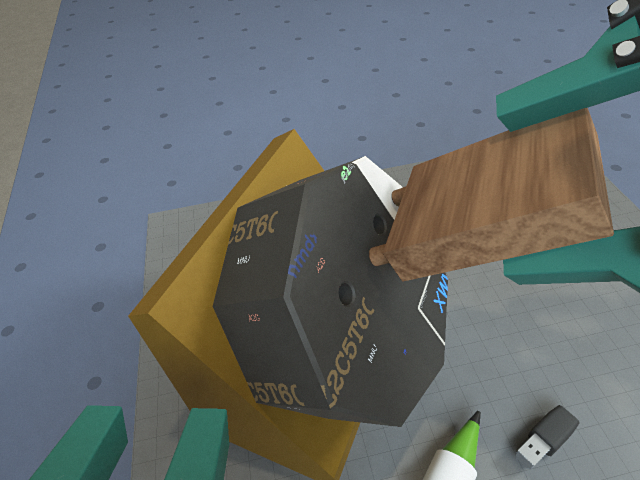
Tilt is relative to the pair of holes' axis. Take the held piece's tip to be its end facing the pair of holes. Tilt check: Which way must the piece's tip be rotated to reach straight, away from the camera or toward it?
The tip must be rotated 5° away from the camera.

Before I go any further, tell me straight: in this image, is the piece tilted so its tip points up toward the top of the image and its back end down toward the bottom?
No

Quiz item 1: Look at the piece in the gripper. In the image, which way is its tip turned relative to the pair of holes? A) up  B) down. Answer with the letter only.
B

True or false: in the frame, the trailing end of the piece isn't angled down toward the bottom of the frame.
True

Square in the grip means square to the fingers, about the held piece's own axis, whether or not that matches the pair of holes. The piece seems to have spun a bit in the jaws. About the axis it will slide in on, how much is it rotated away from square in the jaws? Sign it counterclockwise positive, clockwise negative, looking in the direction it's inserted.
-29°

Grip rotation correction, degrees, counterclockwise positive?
+29°

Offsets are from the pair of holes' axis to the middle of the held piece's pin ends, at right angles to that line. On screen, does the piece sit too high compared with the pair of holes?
Yes

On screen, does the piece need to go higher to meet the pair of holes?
No

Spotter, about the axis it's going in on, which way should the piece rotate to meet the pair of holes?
Counterclockwise

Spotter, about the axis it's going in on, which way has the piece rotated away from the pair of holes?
Clockwise

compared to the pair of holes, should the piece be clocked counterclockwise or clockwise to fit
counterclockwise

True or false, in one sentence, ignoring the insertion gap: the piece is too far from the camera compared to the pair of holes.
True, it is too far from the camera.

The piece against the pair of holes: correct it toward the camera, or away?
toward the camera
